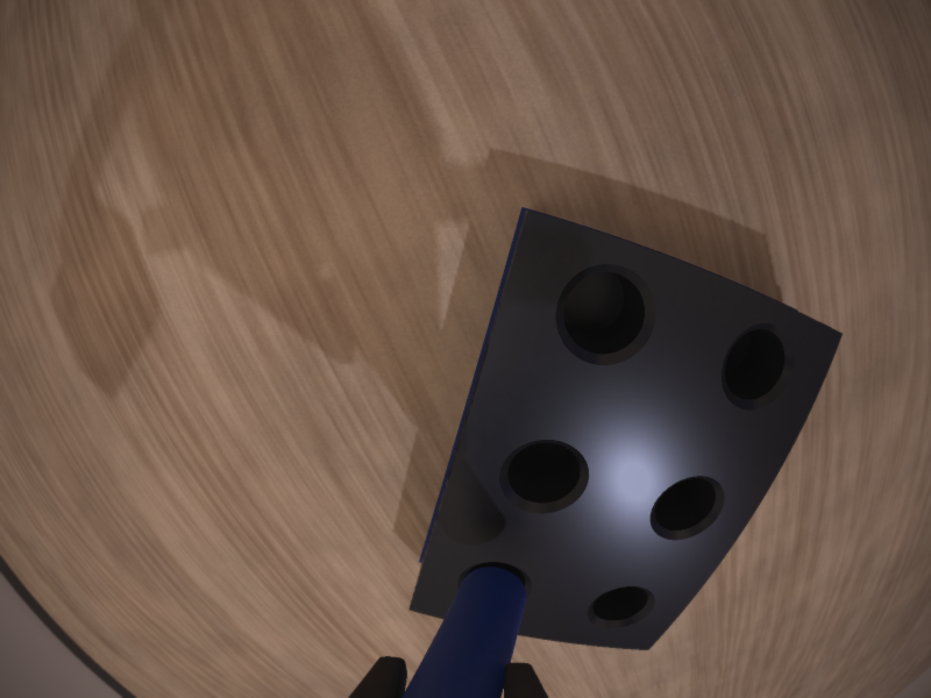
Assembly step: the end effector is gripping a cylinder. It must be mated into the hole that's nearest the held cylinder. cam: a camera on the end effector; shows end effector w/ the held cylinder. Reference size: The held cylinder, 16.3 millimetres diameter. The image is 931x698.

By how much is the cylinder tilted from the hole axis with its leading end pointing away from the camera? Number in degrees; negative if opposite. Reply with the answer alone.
14
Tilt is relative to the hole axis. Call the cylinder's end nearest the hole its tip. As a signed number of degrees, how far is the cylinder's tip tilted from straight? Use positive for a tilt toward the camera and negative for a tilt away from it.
-14°
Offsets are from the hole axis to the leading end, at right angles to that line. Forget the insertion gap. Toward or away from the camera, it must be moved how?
Away from the camera
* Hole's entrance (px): (494, 586)
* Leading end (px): (493, 594)
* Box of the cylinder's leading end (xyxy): [461, 567, 526, 619]
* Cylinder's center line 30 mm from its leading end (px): (462, 676)
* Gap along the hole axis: 14.7 mm
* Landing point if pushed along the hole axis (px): (496, 554)
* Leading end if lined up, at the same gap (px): (491, 625)
